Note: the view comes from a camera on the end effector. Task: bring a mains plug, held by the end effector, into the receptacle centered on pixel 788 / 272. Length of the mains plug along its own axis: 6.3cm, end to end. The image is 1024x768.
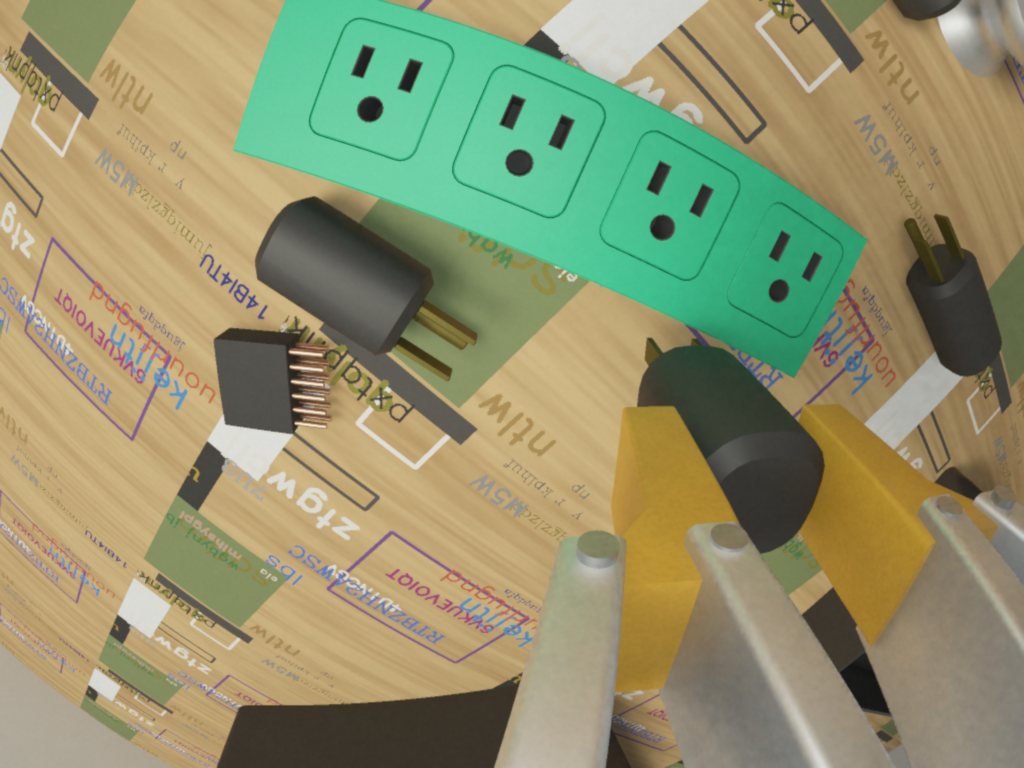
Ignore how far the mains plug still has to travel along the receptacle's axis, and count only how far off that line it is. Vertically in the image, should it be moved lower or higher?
Higher

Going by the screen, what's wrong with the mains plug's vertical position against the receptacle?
It's low

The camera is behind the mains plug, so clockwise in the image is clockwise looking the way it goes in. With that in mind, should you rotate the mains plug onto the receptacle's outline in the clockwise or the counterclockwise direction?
Rotate it in the clockwise direction.

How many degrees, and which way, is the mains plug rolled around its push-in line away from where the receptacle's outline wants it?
22° counterclockwise.

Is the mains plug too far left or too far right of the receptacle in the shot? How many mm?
Left, 34.0 mm

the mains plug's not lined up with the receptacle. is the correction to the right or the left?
to the right

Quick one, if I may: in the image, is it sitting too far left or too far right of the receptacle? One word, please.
left
